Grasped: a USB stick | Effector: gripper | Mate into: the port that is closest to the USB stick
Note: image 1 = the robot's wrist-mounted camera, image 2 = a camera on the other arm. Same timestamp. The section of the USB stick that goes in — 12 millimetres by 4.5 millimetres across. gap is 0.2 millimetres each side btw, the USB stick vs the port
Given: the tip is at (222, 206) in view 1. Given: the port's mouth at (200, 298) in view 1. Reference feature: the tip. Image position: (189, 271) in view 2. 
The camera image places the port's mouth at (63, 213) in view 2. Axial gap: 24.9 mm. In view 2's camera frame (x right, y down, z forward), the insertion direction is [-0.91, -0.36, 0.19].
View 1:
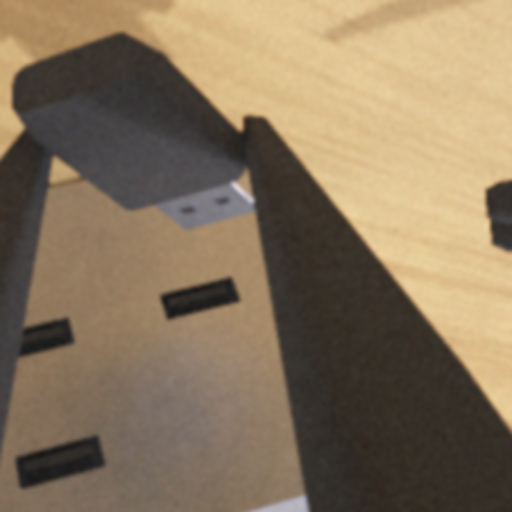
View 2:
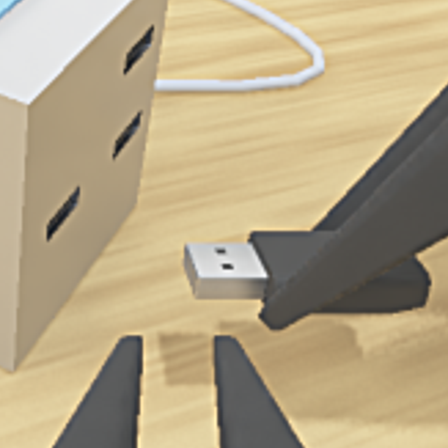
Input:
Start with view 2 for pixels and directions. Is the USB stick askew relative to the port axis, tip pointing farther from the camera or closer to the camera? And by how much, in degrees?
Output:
23° closer
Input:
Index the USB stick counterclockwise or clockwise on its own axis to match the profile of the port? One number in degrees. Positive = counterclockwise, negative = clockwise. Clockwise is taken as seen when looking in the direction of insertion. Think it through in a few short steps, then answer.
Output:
Across its tip, its midline runs from (188, 282) to (191, 259)
Matched to the port, that would run from (187, 280) to (191, 261)
So it's rolled about 16° clockwise
=> 16
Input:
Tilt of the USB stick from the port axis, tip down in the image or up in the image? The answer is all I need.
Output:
down
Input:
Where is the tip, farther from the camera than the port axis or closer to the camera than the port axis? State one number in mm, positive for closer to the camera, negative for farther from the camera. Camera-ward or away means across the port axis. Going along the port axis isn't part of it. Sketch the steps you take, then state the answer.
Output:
View 2: tip at (189, 271), port at (63, 213)
View 1: tip at (222, 206), port at (200, 298)
Let g be the gap along the axis, d the offset away from view 2's camera, and s the offset downward in view 2
s ≈ 1.1 mm
In view 2 it looks 23.2 mm out along the axis: 0.95 g + 0.3 d = 23.2
In view 1 it looks 2.0 mm across the axis (right is positive): -0.92 d + 0.38 s = 2.0
Solving: g = 25.0 mm, d = -1.7 mm
=> 1.7
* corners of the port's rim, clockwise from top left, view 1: (158, 294), (232, 275), (242, 301), (166, 320)
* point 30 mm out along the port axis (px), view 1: (209, 185)
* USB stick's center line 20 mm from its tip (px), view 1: (154, 146)
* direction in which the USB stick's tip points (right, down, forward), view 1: [0.48, 0.50, 0.72]
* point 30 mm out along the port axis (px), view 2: (221, 276)
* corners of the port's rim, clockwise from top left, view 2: (80, 183), (78, 204), (45, 244), (47, 223)
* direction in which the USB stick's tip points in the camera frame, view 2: [-0.98, -0.01, -0.20]
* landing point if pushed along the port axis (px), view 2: (58, 218)
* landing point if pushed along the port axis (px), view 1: (213, 297)
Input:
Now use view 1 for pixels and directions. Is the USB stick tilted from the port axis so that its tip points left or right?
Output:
right
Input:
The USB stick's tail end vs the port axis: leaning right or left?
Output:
left
